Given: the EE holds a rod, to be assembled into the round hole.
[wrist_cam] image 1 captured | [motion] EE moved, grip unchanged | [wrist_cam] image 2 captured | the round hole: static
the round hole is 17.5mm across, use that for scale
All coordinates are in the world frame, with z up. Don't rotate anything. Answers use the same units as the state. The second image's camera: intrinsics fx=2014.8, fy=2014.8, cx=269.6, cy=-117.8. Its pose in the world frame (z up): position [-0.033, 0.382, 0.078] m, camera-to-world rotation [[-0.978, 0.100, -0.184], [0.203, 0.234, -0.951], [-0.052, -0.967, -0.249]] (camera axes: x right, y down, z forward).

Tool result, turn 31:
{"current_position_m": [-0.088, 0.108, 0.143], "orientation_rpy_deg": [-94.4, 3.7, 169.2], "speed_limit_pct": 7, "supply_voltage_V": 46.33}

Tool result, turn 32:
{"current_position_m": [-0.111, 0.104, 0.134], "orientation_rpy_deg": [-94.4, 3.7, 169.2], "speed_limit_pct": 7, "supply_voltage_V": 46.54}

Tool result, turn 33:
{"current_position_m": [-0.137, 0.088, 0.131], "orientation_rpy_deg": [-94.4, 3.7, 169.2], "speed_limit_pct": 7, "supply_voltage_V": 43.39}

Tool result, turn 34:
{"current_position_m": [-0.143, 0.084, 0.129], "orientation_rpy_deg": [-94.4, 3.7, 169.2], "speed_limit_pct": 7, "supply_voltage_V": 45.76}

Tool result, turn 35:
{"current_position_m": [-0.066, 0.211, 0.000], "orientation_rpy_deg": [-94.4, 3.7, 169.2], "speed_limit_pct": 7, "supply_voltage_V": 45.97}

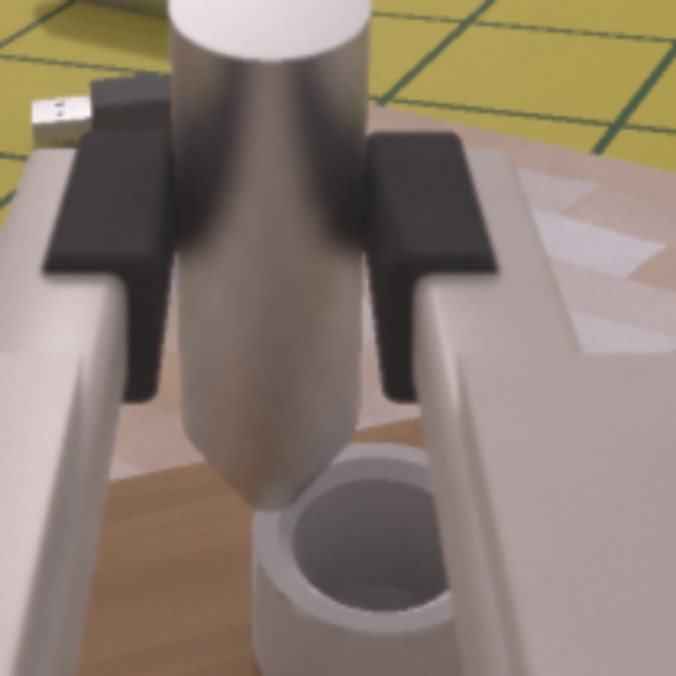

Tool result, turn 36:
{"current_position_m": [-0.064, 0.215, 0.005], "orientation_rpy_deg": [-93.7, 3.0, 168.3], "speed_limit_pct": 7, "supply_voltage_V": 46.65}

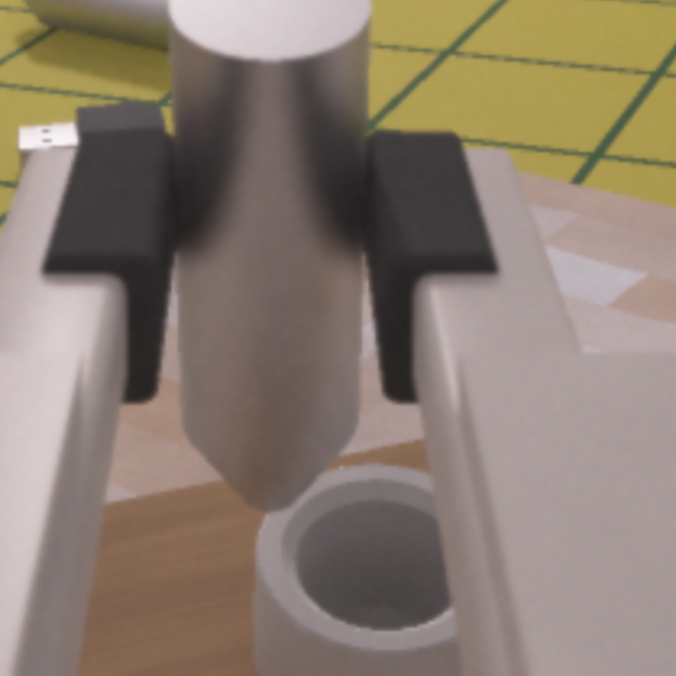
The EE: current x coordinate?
-0.064 m
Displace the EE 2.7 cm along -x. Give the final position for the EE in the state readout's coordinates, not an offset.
[-0.091, 0.215, 0.005]
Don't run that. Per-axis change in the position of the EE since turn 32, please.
[0.047, 0.111, -0.129]
